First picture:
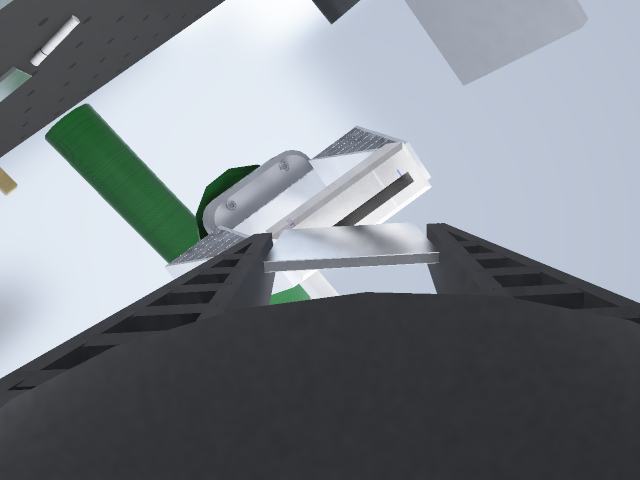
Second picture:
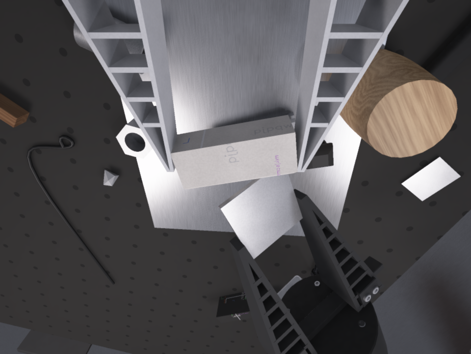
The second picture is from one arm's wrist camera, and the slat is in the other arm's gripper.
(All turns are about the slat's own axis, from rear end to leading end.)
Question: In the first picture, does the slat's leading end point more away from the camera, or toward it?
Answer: away
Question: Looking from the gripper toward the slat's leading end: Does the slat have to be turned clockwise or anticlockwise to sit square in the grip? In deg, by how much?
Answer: 0°
